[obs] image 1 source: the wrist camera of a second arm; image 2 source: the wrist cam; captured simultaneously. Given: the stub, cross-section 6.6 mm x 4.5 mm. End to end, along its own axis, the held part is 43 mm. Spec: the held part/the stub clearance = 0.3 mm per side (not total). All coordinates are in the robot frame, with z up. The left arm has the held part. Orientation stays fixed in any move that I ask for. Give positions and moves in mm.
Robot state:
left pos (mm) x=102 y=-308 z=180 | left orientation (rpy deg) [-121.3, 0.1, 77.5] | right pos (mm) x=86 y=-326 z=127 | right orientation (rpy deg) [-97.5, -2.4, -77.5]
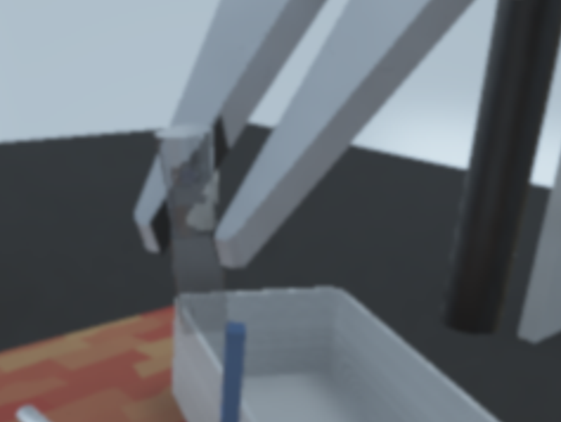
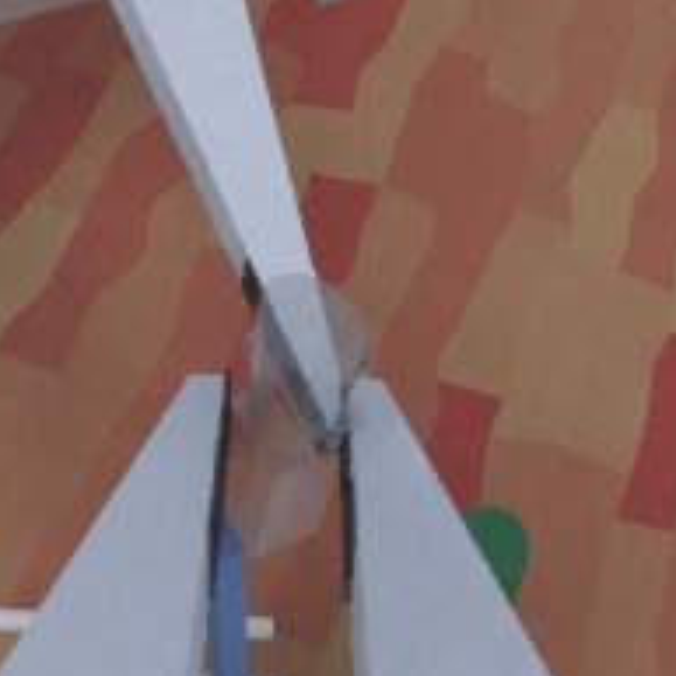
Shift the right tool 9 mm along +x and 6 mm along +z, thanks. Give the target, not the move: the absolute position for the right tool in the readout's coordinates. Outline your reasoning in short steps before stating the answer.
Now at x=86 y=-326 z=127
Move by x=9 y=0 z=6
x: 86 + 9 = 95
y: -326 + 0 = -326
z: 127 + 6 = 133
Answer: x=95 y=-326 z=133
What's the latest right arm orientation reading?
[-97.5, -2.4, -77.5]
